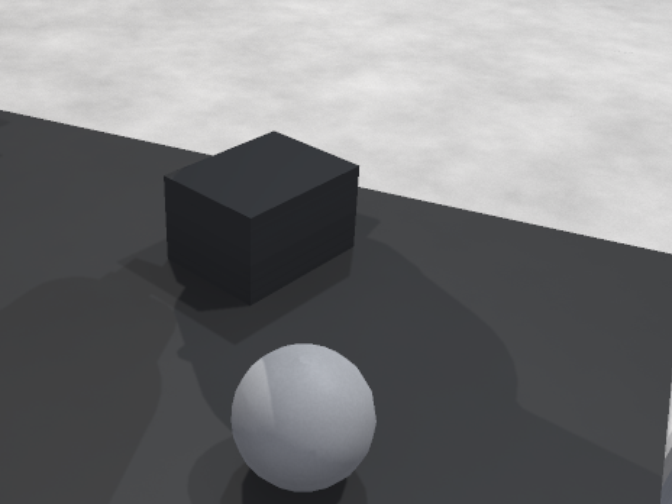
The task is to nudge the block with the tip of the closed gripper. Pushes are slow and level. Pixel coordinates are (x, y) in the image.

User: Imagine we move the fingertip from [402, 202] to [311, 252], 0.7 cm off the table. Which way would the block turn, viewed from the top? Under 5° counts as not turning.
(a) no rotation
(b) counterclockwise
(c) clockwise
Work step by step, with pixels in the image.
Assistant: In the image, it goes mostly left.
The center of mass is at [262, 212]. Projected to the push's height, it's at [262, 238].
The push's line passes below the center of mass.
Pushing left, below the center of mass, turns it clockwise.
Answer: c
